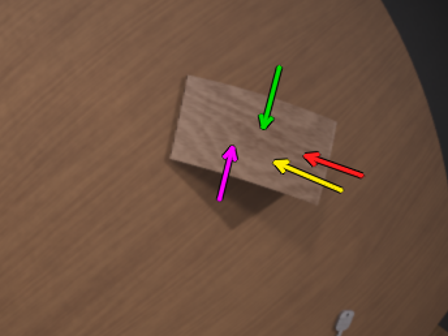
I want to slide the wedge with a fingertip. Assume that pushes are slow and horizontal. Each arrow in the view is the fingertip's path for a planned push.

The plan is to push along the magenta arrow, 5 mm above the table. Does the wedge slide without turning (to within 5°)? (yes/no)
no
